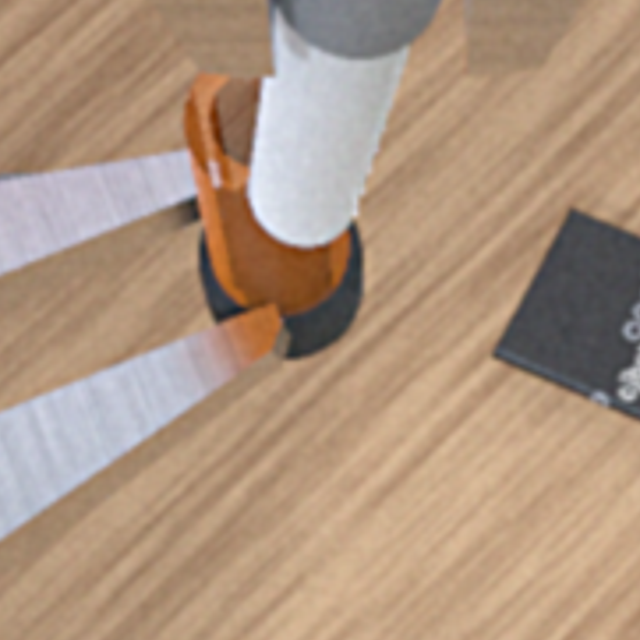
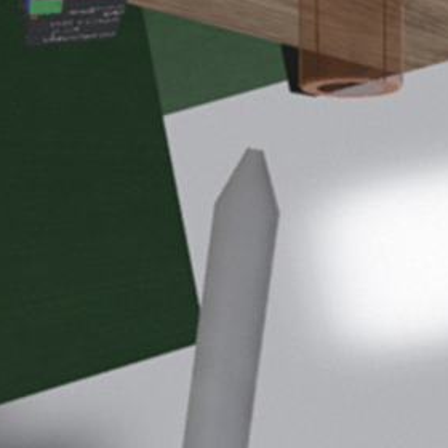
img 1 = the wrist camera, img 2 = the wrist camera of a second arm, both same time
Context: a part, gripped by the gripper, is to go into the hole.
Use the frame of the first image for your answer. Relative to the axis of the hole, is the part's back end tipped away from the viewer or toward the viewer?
Toward
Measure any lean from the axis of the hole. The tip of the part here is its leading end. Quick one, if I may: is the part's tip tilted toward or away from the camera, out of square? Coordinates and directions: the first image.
Away
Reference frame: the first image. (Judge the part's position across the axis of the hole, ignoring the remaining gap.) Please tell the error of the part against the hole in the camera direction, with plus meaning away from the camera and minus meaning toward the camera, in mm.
-11.7 mm
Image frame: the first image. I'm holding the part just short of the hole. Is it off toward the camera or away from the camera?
It's off toward the camera.
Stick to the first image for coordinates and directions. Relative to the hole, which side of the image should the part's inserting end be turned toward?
Right
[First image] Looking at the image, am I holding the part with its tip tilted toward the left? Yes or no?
Yes
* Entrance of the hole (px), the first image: [262, 117]
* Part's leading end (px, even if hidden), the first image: [298, 217]
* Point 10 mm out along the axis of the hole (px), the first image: [254, 59]
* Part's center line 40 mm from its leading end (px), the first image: [344, 20]
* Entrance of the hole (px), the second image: [351, 88]
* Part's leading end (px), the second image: [255, 149]
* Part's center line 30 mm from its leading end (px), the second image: [223, 389]
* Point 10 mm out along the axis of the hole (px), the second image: [351, 169]
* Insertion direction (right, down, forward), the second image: [-0.01, -1.00, 0.02]
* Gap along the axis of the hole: 7.6 mm
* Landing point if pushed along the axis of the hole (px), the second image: [255, 87]
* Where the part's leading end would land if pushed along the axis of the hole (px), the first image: [302, 255]
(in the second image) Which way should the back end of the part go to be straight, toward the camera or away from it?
Toward the camera, by 4°.
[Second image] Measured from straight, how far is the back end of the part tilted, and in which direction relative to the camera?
4°, away from the camera
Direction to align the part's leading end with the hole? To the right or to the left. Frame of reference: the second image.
Right
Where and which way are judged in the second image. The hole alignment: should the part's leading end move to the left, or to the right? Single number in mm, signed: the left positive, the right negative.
-11.9
